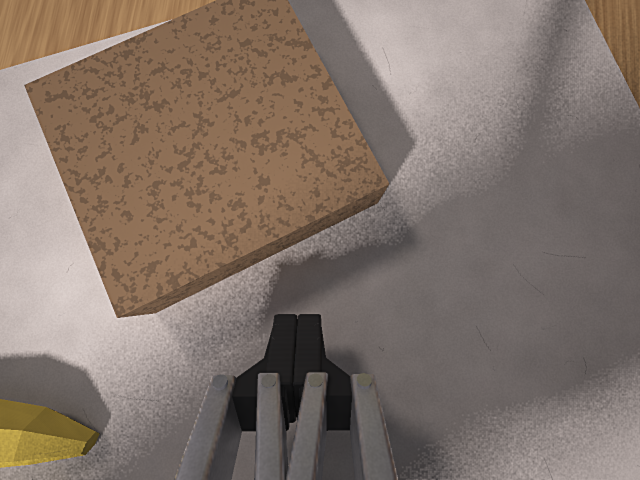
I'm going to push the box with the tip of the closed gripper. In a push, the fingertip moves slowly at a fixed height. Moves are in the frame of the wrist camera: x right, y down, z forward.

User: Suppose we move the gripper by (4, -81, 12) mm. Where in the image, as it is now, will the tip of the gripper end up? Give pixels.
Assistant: (309, 139)

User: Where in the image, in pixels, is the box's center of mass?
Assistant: (213, 148)

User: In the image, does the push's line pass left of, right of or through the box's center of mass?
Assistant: Right of it

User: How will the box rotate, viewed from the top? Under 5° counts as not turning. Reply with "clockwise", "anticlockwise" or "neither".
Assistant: anticlockwise
